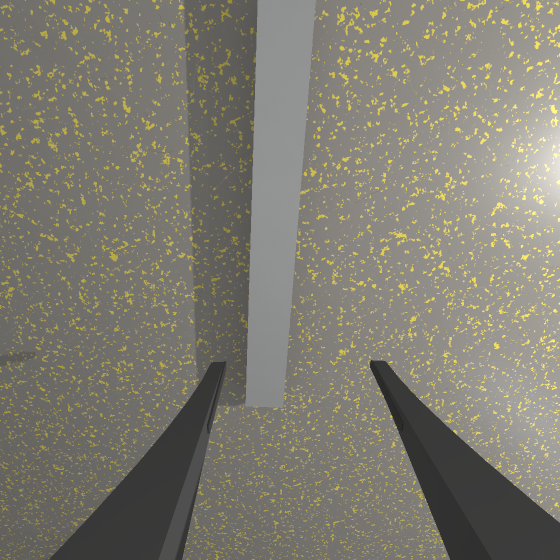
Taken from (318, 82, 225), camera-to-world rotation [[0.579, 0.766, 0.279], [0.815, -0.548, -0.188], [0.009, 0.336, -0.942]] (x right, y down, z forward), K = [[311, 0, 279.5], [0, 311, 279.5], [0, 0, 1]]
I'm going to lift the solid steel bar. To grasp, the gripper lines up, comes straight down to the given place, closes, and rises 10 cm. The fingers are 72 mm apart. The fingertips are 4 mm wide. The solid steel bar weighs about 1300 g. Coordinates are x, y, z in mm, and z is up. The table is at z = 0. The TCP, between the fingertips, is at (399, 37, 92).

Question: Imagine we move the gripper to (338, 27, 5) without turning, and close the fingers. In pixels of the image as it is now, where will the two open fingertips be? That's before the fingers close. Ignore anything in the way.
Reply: (181, 240) and (282, 240)

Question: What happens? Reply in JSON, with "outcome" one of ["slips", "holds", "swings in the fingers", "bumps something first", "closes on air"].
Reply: {"outcome": "bumps something first"}

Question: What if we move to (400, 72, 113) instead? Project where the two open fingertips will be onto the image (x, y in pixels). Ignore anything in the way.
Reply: (285, 353) and (457, 352)

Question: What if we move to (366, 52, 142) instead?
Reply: (173, 362) and (404, 360)

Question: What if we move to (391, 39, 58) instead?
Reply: (229, 319) and (350, 318)

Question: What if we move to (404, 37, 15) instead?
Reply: (246, 307) and (344, 306)
